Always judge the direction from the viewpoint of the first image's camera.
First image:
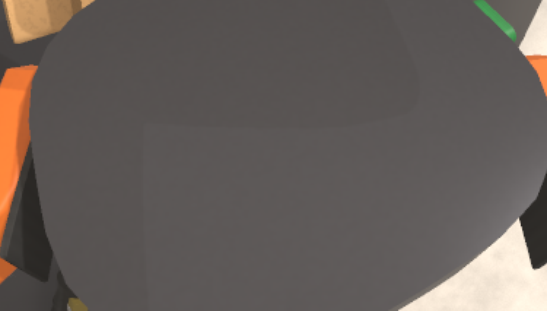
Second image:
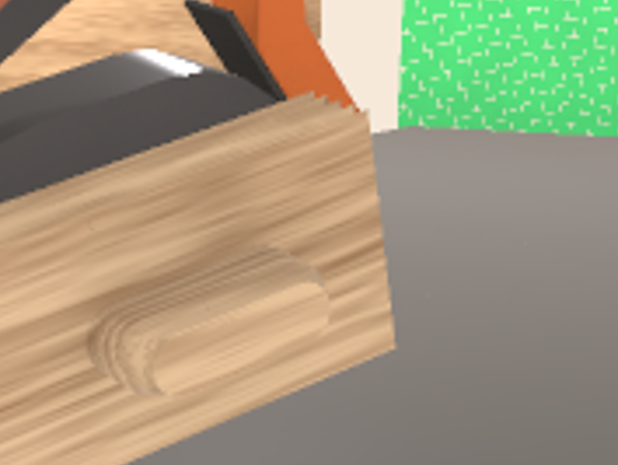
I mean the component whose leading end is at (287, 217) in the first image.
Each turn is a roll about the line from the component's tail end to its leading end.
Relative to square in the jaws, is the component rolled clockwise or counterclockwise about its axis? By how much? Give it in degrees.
25° counterclockwise
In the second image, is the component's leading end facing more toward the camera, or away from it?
Toward
